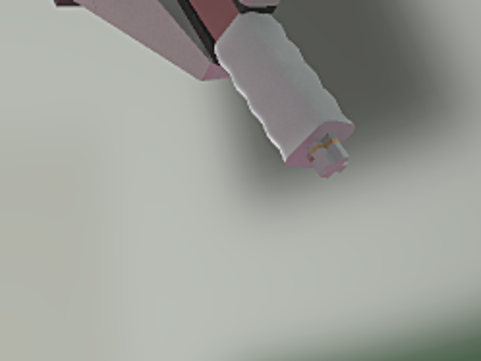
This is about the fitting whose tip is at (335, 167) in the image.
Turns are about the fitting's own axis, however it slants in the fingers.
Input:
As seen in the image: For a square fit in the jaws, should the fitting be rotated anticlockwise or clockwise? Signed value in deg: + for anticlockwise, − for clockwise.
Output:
+16

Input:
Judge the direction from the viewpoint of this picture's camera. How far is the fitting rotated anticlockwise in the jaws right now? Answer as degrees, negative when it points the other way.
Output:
-16
